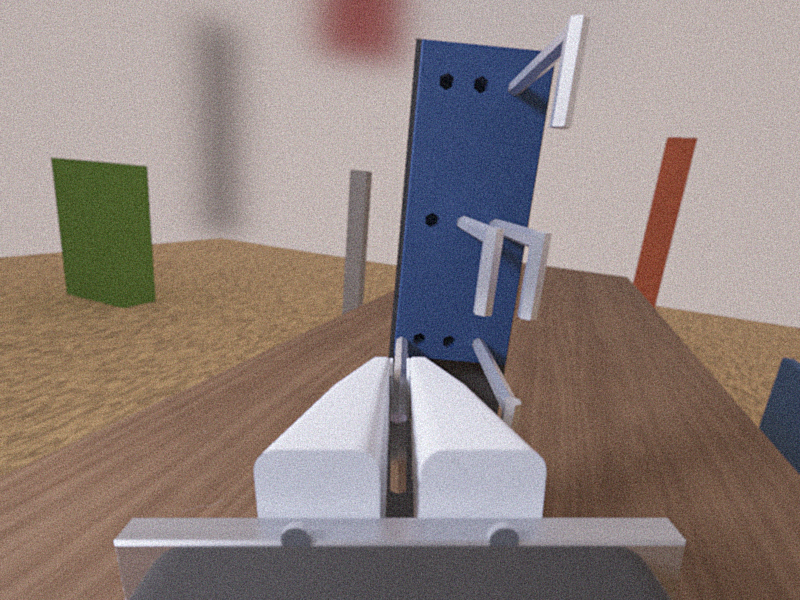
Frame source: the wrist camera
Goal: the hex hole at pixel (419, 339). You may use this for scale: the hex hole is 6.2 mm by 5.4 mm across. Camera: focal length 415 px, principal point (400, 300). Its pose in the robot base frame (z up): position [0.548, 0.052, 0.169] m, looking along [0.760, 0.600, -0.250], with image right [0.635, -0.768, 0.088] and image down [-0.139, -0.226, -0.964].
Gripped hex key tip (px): (401, 342)
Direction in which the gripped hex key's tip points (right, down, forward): [0.02, -0.30, 0.95]
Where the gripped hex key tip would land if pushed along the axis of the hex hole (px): (401, 341)
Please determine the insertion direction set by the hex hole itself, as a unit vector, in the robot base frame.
[0.77, 0.63, 0.00]
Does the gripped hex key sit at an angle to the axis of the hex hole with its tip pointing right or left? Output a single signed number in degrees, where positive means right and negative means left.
1.1
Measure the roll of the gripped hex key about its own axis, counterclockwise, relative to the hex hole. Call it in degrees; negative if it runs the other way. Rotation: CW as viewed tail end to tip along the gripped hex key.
5.0
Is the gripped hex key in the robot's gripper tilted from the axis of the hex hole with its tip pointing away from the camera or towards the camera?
Towards
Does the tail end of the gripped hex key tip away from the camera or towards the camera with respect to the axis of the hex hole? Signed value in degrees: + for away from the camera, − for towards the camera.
2.6
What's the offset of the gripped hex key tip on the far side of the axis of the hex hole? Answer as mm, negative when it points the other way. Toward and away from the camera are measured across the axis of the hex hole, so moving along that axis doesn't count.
0.7
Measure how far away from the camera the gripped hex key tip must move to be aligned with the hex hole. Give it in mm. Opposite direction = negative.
-0.7
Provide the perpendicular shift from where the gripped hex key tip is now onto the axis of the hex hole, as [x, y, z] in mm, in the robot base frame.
[4.8, -5.8, 1.8]
